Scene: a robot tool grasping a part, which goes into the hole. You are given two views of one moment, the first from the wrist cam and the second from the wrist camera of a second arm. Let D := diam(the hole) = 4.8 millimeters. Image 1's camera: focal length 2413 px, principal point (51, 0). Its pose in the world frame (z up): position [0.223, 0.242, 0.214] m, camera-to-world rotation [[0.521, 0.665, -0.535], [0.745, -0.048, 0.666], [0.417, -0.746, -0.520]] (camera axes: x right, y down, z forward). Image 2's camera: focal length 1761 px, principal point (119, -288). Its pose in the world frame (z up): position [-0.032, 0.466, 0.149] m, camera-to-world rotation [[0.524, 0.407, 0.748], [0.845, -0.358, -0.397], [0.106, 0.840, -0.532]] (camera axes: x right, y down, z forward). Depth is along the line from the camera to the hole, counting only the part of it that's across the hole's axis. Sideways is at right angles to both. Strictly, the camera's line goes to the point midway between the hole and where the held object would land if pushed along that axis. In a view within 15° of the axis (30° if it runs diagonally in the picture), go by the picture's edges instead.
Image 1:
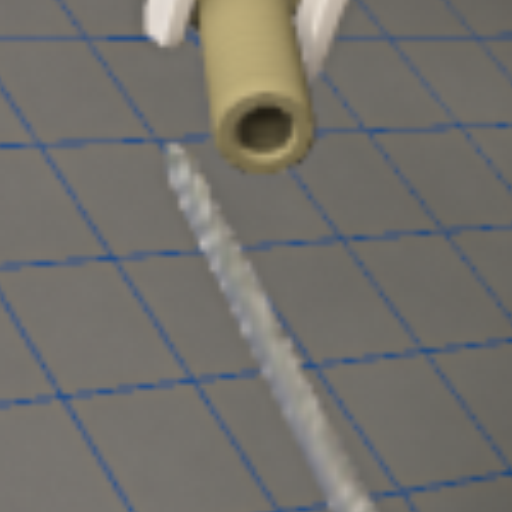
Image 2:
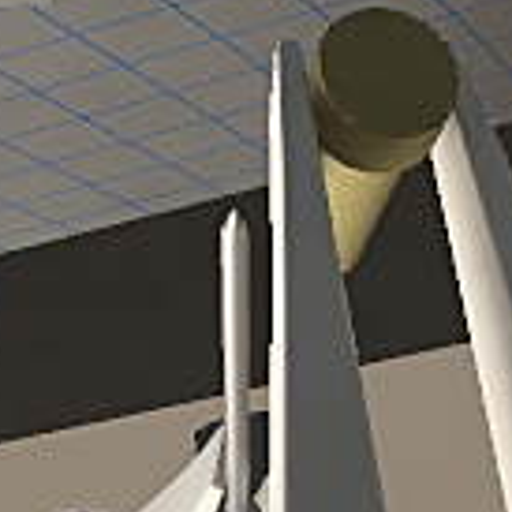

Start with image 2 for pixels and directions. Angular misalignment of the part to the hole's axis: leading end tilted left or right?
Left

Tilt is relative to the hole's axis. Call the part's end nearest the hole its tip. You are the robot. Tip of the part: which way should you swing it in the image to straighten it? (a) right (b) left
a

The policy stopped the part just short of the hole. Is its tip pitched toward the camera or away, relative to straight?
Its tip is pitched away from the camera.
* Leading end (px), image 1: (169, 145)
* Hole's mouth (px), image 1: (265, 133)
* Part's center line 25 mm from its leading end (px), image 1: (241, 287)
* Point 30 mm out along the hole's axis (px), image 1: (299, 336)
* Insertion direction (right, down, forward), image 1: [-0.01, -0.47, 0.88]
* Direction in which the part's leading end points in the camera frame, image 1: [-0.18, -0.39, 0.90]
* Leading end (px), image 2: (234, 210)
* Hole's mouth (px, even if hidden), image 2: (318, 234)
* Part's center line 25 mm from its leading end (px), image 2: (235, 334)
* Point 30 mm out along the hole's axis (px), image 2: (271, 344)
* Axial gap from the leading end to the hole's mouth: 1.6 mm
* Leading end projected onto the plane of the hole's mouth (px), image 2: (236, 203)
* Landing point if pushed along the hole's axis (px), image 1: (169, 136)

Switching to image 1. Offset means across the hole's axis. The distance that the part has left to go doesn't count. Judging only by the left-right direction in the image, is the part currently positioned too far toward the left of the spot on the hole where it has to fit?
Yes

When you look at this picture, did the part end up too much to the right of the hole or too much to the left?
left
